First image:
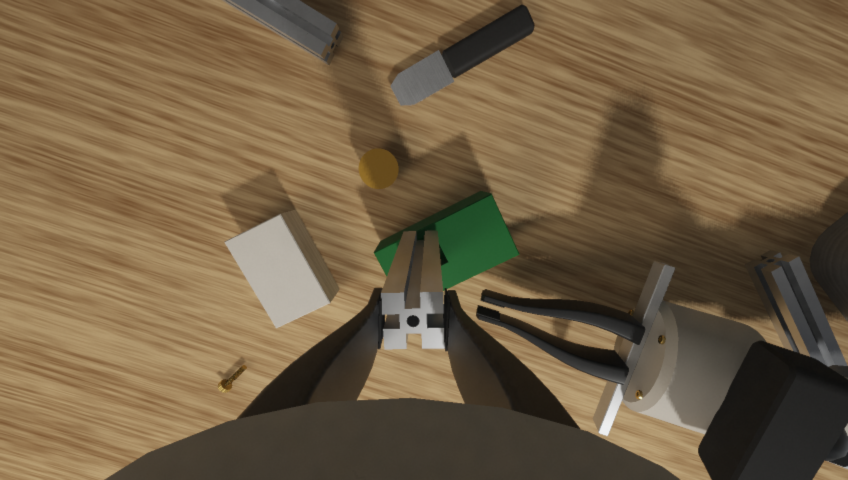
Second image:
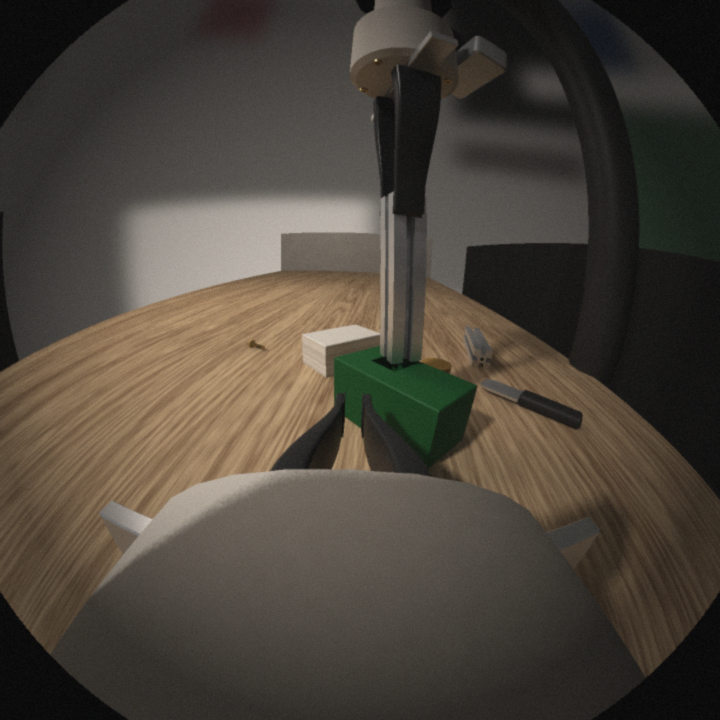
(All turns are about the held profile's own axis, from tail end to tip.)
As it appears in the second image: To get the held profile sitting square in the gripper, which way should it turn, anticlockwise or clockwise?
clockwise

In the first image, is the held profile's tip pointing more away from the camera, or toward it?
away
